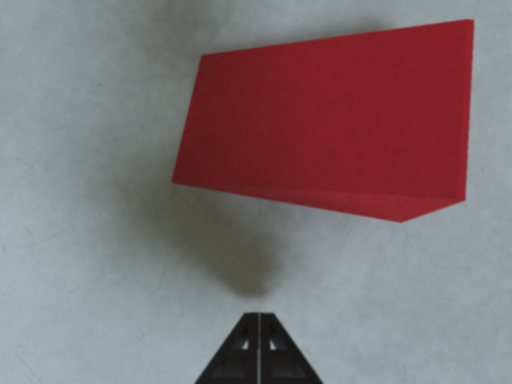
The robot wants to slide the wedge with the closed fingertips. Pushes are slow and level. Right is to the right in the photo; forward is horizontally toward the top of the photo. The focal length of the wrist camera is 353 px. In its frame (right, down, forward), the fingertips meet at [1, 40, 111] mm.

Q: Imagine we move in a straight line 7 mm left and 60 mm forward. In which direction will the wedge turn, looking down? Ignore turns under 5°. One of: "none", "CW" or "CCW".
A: CW

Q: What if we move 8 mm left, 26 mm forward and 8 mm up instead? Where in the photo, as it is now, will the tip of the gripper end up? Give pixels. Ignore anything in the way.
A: [232, 233]
